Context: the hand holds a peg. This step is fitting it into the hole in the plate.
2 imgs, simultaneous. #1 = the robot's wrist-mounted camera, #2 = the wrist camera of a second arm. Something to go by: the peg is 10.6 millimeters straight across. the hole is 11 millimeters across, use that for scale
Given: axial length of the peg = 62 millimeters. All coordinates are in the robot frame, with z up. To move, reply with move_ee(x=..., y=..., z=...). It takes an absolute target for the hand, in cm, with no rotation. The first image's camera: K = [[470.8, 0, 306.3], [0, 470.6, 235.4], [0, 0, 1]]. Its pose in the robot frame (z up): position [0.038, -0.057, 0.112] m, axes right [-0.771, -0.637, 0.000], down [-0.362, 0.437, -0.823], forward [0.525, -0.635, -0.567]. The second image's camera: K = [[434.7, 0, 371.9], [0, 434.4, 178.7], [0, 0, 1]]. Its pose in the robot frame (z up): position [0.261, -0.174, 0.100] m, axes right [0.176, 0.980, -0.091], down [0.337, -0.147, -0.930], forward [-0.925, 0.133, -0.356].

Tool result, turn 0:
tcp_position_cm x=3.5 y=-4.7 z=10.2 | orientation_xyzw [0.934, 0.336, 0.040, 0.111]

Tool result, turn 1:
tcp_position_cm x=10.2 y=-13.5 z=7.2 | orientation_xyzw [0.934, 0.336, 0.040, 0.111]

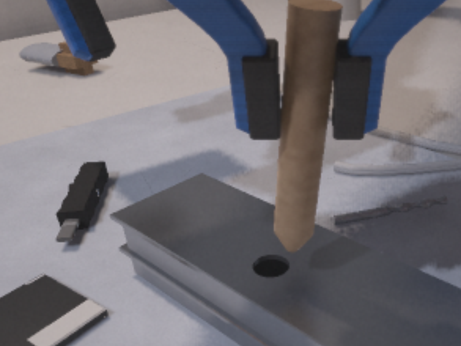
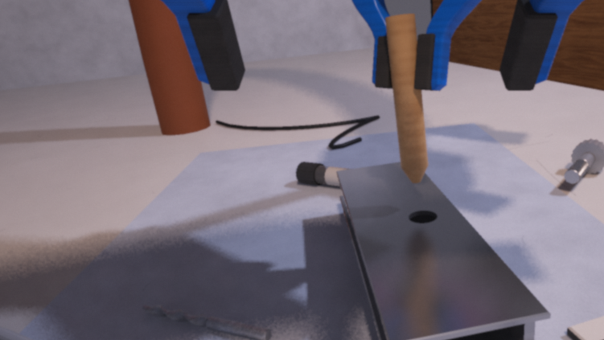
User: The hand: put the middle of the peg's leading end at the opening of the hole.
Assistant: move_ee(x=11.1, y=-13.6, z=6.1)
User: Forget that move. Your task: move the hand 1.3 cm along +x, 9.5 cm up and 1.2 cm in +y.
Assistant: move_ee(x=11.5, y=-12.3, z=16.7)
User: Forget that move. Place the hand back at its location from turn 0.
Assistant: move_ee(x=3.5, y=-4.7, z=10.2)
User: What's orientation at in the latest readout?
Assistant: [0.934, 0.336, 0.040, 0.111]
